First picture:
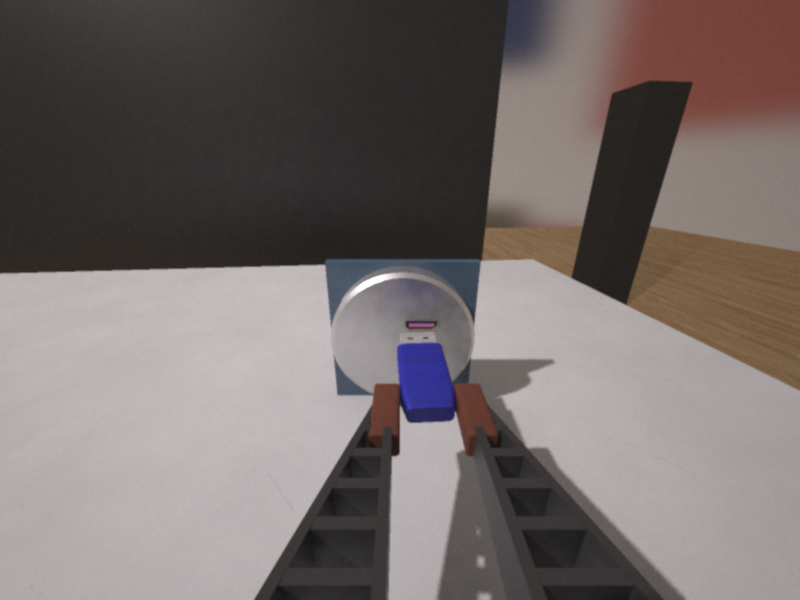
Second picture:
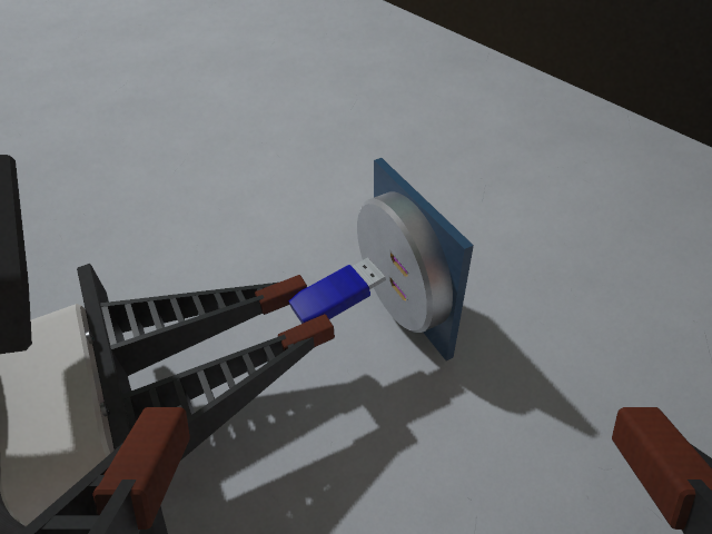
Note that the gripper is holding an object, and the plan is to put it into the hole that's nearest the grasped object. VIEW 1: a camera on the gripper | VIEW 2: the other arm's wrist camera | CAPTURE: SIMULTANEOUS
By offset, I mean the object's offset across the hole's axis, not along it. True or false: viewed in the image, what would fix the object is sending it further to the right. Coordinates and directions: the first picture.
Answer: True
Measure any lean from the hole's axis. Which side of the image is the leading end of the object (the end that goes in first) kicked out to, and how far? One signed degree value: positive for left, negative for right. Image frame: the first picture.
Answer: 2°
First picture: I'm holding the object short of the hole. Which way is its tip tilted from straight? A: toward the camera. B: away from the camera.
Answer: A
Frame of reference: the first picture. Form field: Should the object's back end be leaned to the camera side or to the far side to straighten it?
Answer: The back end should be leaned 7° to the camera side.
